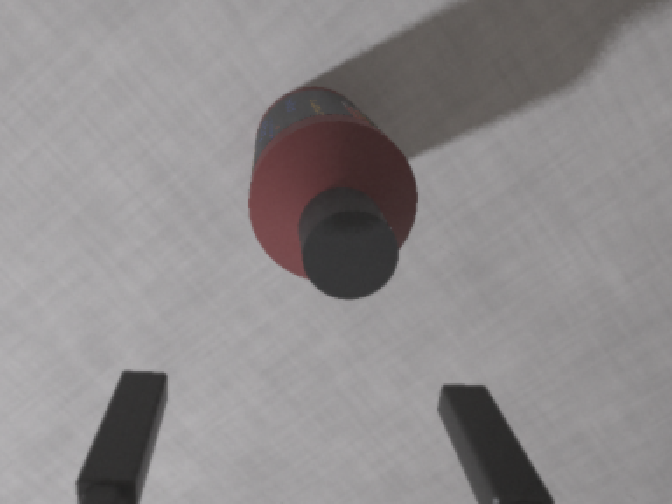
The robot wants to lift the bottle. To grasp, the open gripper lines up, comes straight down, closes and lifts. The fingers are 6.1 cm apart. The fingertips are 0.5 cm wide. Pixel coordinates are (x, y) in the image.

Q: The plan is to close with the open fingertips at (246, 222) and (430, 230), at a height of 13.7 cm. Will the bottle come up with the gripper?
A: Yes
